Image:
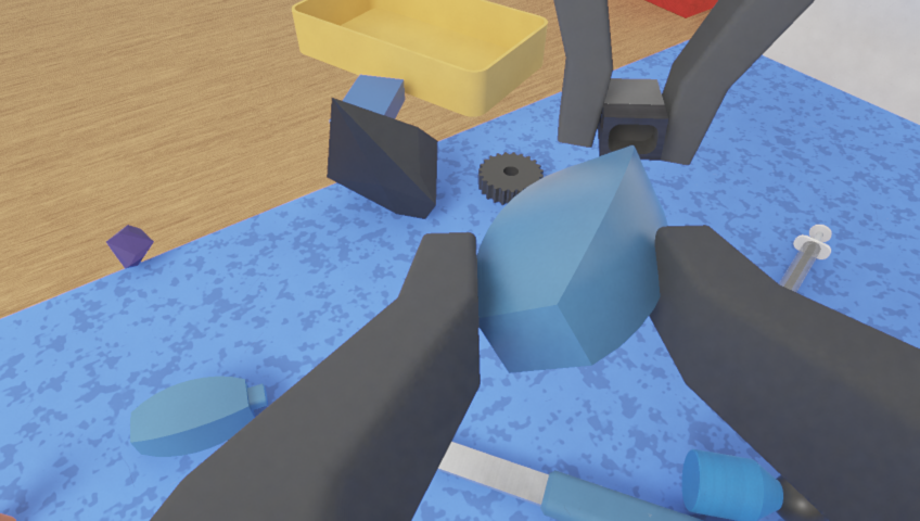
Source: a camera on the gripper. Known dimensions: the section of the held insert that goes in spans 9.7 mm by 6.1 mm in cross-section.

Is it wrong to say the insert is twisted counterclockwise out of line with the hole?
No
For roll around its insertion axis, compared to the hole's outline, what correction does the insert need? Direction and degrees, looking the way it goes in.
Clockwise 31°
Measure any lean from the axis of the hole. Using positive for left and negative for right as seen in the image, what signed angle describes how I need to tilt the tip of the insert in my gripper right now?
15°
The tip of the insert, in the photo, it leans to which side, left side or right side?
right
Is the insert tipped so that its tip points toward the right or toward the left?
Its tip points toward the right.
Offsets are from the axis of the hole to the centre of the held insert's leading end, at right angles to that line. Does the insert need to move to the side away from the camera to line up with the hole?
Yes
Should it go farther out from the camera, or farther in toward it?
Farther out from the camera, 3.7 mm.
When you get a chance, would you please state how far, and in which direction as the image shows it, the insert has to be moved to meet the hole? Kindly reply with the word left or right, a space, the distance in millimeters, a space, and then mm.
right 3.9 mm
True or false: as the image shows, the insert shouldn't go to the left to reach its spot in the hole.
True
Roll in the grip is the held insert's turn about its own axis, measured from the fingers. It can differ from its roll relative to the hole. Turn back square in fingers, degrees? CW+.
+31°
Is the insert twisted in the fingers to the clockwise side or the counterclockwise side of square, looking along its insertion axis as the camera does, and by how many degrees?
the counterclockwise side, 31 degrees
